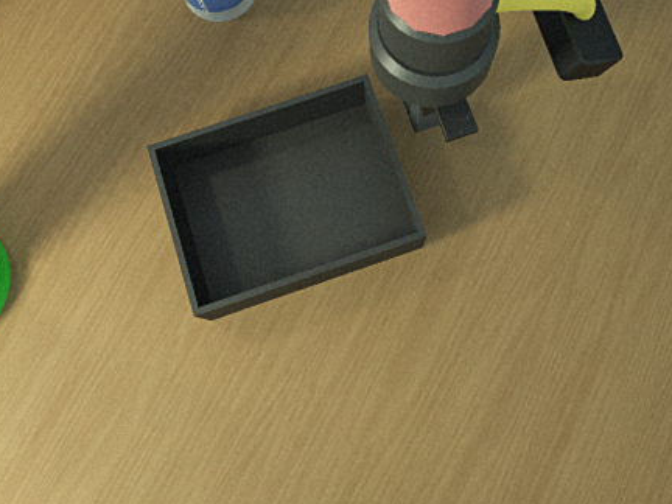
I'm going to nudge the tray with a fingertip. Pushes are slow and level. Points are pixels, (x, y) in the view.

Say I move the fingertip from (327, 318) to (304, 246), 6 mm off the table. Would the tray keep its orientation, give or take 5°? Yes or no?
Yes
